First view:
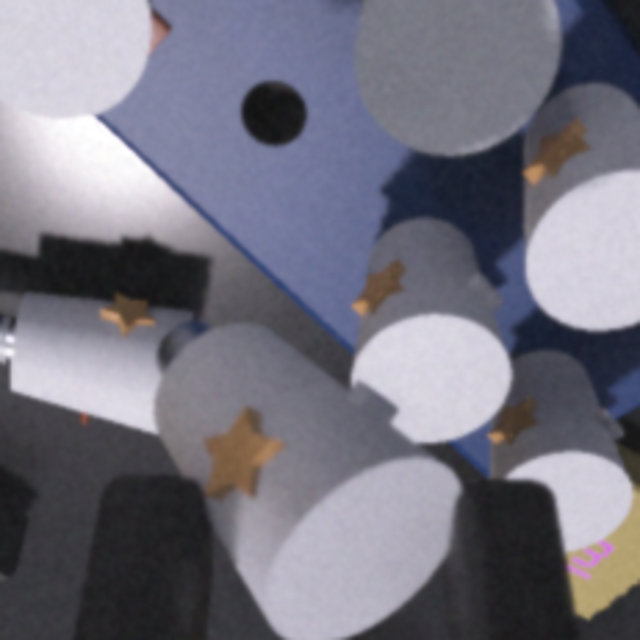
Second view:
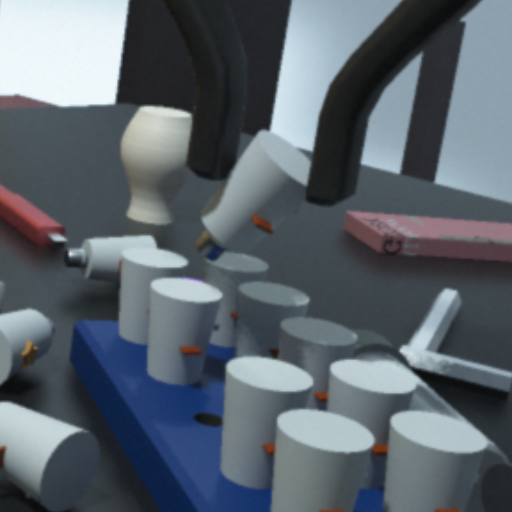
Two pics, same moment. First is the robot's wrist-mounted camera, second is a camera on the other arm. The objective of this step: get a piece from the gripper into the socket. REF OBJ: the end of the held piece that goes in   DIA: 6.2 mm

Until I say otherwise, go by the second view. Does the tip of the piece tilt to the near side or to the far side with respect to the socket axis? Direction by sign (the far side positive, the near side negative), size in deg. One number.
12
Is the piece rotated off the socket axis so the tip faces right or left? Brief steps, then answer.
Tip at (205, 251)
20 mm back along its center line: (264, 187)
If it were straight, that would be at (219, 162)
The difference has a component of 48.1 px right
At about 4.73 px/mm, that's 48.1 / 4.73 = 10.2 mm
Its rear end leans asin(10.2 / 20) = 31° that way, so its tip points left
Final answer: Left
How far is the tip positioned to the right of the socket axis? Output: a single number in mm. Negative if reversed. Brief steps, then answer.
Tip at (205, 251), socket at (209, 419)
Gap along the axis ≈ 38.6 mm
Pushed straight in, it lands at (180, 414)
Its miss has a component of 29.4 px left
Scale that way ≈ 4.48 px/mm
Offset = 29.4 / 4.48 = 6.6 mm
Final answer: -6.6
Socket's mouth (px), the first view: (274, 114)
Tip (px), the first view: (187, 351)
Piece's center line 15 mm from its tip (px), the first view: (273, 449)
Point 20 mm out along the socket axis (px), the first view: (265, 213)
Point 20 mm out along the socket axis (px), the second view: (222, 336)
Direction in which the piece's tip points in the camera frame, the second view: [-0.58, 0.70, 0.41]
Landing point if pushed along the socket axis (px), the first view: (218, 133)
